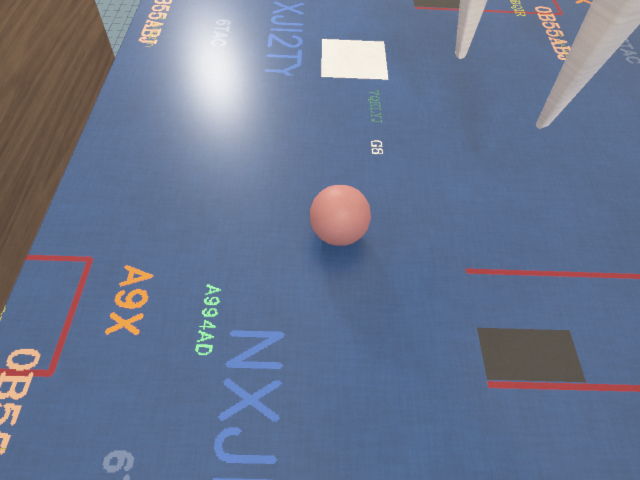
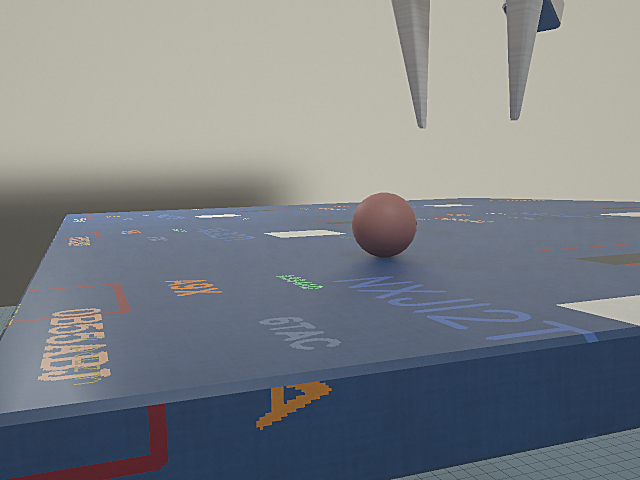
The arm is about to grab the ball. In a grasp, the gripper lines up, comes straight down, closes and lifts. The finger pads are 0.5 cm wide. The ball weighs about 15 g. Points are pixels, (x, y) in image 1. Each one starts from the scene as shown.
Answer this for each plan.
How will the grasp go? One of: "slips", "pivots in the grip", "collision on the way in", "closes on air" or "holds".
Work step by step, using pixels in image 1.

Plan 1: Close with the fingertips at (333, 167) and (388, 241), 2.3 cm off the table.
Way in: clear.
The fingers overlap it by 1.0 cm from their tips.
They meet a corner or a slope.
That's too steep for friction to hold.
Answer: slips

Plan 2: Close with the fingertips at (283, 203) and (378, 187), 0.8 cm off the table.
Way in: clear.
Between the pads: nothing. They close 0.4 cm to the side of it.
Answer: closes on air

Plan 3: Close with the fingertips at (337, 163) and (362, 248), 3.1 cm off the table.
Way in: clear.
The fingers overlap it by 0.6 cm from their tips.
They meet a corner or a slope.
That's too steep for friction to hold.
Answer: slips

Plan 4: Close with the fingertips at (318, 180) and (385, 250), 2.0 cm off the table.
Way in: clear.
The fingers overlap it by 1.6 cm from their tips.
Width at the pads: 3.5 cm
Once gripped, the pads press on it about 20° from head-on.
Weight: about 15 g
Center of mass: (340, 215), 0.4 cm horizontally from the middle of where it's gripped
The pads can hold that.
Answer: holds

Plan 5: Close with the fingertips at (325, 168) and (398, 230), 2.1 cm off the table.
Way in: clear.
The fingers overlap it by 0.8 cm from their tips.
They meet a corner or a slope.
That's too steep for friction to hold.
Answer: slips
